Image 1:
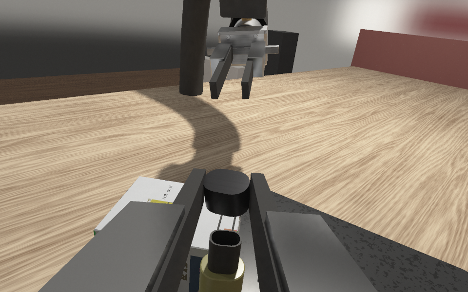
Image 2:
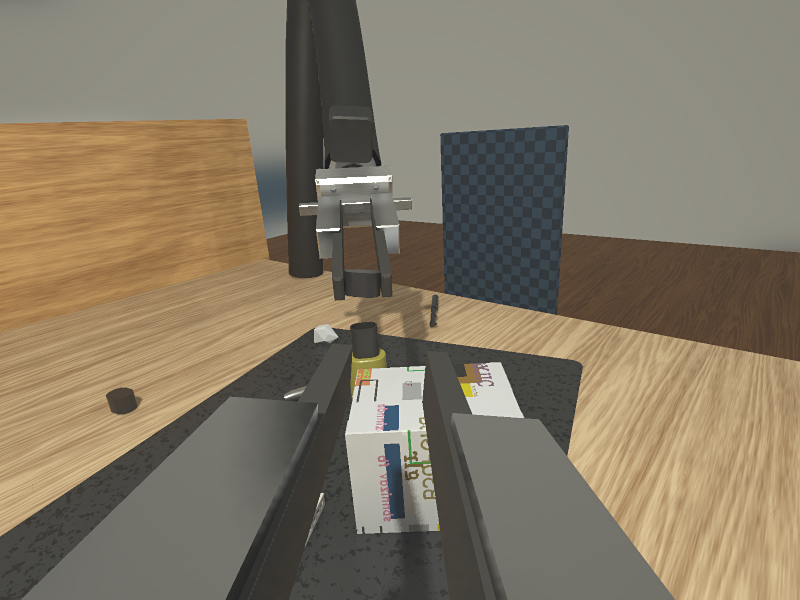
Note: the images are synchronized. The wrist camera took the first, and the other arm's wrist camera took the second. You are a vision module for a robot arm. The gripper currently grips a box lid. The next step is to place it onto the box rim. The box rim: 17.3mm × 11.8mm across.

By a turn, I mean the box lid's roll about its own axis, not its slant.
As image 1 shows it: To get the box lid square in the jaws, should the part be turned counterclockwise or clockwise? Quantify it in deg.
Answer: Counterclockwise, 16 degrees
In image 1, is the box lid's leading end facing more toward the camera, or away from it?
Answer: Away
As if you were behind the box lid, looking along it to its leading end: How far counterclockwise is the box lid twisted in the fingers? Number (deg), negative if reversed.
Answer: -16
